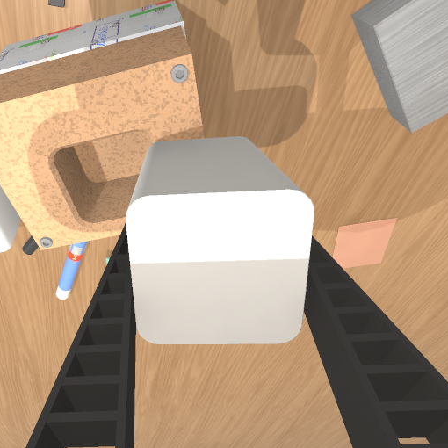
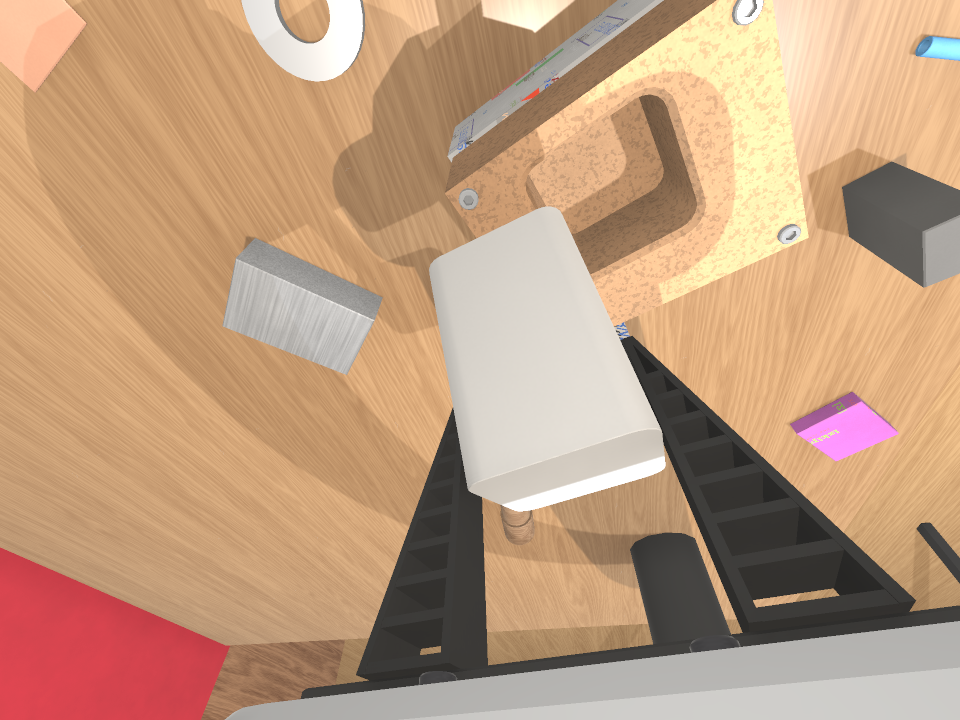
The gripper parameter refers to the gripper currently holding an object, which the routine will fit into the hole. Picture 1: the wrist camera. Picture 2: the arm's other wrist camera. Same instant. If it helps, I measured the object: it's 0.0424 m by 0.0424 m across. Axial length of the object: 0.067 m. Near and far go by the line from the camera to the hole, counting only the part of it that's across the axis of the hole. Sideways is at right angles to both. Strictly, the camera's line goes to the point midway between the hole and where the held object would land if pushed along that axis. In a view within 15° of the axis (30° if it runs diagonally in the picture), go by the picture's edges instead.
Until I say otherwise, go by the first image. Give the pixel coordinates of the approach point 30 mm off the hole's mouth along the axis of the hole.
(110, 229)

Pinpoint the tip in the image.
(200, 189)

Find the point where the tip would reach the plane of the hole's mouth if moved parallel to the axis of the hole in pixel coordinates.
(195, 169)

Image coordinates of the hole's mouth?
(113, 184)

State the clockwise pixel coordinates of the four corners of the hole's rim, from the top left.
(47, 154), (149, 130), (170, 210), (83, 228)

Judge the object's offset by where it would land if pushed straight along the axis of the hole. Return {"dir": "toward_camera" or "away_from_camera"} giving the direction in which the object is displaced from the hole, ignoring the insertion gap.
{"dir": "toward_camera"}

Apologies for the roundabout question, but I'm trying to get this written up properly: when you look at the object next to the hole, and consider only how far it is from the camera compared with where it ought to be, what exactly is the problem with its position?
It's too close to the camera

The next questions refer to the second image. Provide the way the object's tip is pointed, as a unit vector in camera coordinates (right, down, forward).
[-0.19, -0.83, 0.52]

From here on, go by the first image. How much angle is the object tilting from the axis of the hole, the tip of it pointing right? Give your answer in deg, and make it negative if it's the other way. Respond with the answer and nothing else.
4

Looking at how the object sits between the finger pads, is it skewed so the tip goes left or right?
Right

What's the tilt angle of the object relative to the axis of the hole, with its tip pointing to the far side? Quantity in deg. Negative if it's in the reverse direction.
19

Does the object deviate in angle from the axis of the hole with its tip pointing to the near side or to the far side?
Far side

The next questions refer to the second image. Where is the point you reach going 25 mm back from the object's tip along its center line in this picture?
(530, 339)

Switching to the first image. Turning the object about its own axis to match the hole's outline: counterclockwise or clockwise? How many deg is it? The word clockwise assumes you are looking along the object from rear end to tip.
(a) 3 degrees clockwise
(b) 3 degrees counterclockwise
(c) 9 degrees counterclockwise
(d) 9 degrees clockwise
c

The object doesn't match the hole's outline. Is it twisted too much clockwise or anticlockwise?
clockwise

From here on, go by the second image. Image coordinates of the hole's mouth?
(613, 200)

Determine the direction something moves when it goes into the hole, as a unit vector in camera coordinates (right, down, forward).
[0.03, -0.67, 0.74]

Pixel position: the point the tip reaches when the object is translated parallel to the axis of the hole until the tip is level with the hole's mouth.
(509, 255)

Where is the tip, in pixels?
(510, 277)

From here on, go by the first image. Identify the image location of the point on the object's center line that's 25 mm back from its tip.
(204, 212)

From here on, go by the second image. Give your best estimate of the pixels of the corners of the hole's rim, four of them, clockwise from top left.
(517, 179), (661, 83), (704, 219), (578, 284)

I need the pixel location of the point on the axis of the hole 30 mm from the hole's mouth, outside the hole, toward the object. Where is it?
(638, 242)

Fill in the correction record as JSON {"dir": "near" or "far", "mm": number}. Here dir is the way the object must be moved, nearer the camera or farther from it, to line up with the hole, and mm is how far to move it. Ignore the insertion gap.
{"dir": "near", "mm": 6.1}

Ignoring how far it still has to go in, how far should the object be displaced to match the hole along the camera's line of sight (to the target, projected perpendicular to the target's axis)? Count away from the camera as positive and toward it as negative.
-6.1 mm
